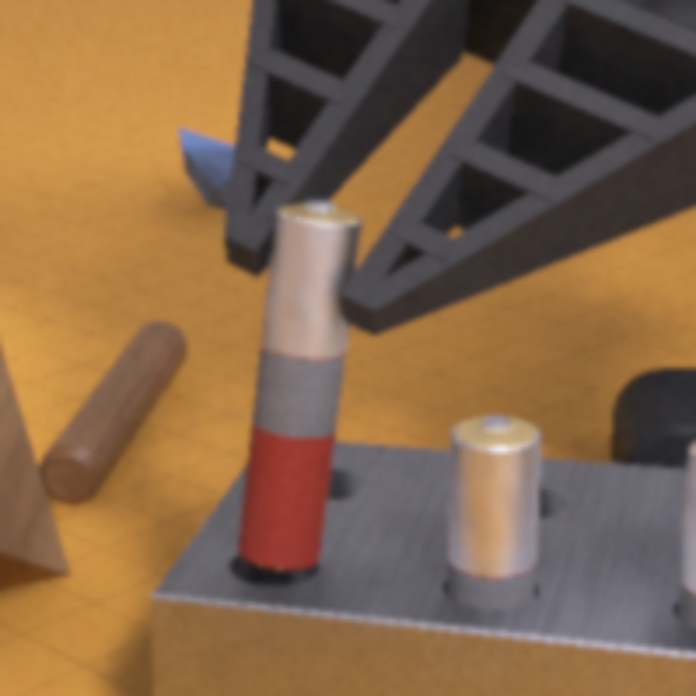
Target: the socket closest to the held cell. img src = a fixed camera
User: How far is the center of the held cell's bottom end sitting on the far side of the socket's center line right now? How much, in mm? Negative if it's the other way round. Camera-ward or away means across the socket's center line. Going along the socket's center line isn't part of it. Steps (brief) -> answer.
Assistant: Bottom at [278, 555], socket at [274, 566]
Gap along the axis ≈ 0.8 mm
Pushed straight in, it lands at [278, 561]
Its miss has a component of 4.3 px farther from the camera
Scale that way ≈ 3.38 px/mm
Offset = 4.3 / 3.38 = 1.3 mm
Final answer: 1.3
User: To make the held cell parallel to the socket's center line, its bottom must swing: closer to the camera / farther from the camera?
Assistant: farther
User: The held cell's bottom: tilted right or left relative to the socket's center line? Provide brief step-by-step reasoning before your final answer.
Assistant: Bottom at [278, 555]
30 mm back along its center line: [305, 326]
If it were straight, that would be at [274, 330]
The difference has a component of 31.0 px right
At about 8.27 px/mm, that's 31.0 / 8.27 = 3.7 mm
Its back end leans asin(3.7 / 30) = 7° that way, so its bottom points left
Final answer: left
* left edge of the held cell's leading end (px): [238, 551]
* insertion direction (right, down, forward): [0.04, 0.93, 0.37]
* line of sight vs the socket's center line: 65 deg
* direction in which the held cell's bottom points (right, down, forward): [-0.09, 0.95, 0.30]
